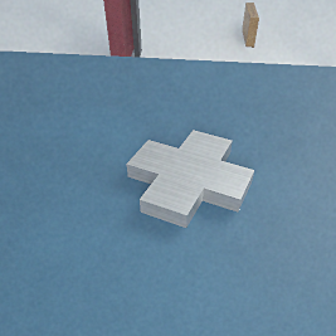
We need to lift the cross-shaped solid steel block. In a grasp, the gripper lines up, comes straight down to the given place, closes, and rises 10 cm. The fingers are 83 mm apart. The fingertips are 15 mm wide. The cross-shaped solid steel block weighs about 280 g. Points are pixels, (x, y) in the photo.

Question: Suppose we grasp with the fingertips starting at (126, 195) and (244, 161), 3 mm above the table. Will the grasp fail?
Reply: No.
